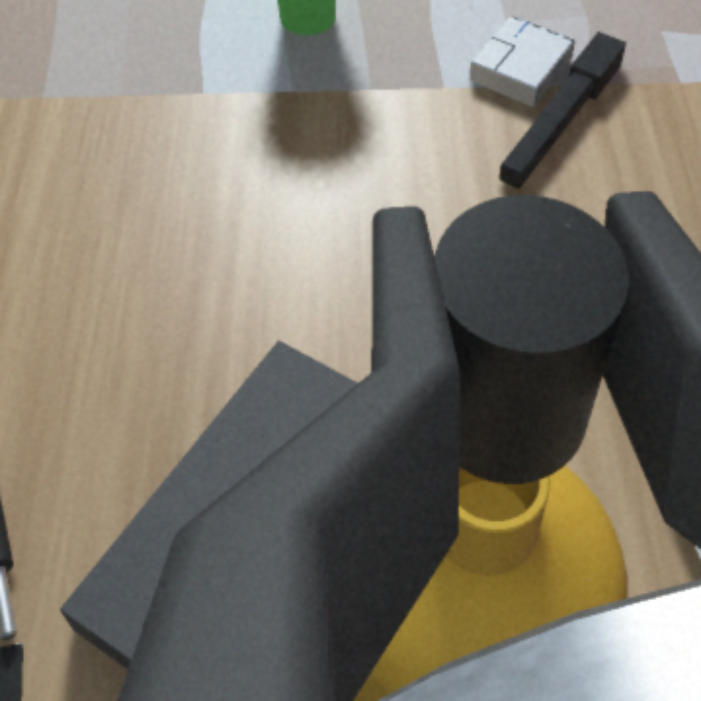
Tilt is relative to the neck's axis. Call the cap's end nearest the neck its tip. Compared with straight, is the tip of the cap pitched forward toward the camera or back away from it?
The tip is pitched back away from the camera.
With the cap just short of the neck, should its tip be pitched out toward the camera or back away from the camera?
Out toward the camera
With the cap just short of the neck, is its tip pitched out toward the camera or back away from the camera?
Back away from the camera
